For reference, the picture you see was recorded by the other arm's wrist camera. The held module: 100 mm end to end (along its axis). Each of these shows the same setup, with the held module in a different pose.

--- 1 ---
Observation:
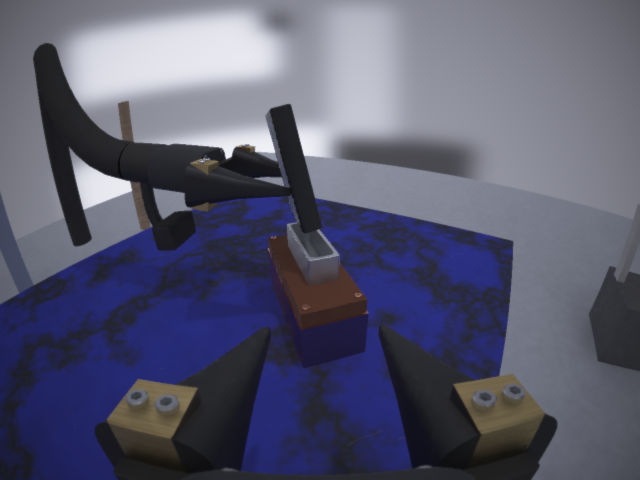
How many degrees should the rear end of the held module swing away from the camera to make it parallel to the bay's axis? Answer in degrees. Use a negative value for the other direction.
-5

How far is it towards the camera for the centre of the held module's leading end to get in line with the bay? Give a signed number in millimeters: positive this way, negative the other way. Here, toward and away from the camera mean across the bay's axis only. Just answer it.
7

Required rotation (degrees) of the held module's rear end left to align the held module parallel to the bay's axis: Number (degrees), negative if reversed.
-12

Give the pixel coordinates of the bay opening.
[310, 237]

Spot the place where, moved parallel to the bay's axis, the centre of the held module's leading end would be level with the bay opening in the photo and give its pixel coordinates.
[306, 234]

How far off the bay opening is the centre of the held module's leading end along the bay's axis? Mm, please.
14 mm

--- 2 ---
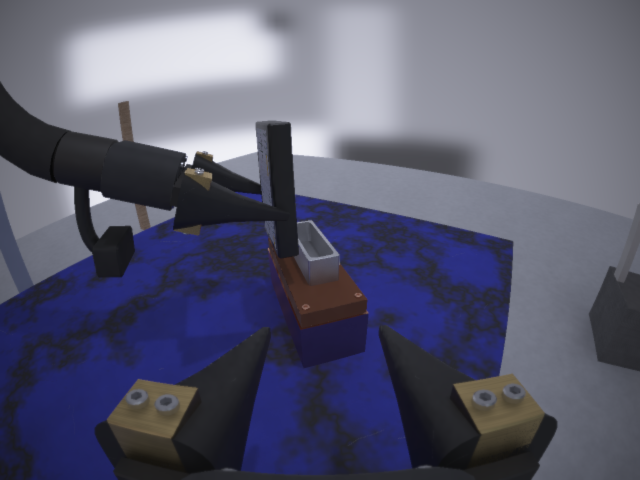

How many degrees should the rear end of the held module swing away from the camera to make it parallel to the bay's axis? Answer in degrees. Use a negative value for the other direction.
-2

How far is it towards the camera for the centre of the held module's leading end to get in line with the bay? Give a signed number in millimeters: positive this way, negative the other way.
-8

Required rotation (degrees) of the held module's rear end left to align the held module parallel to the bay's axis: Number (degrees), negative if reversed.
-1

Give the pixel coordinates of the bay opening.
[310, 237]

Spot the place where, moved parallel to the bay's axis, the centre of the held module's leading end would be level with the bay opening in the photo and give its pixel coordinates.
[280, 243]

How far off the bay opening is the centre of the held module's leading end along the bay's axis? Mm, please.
3 mm
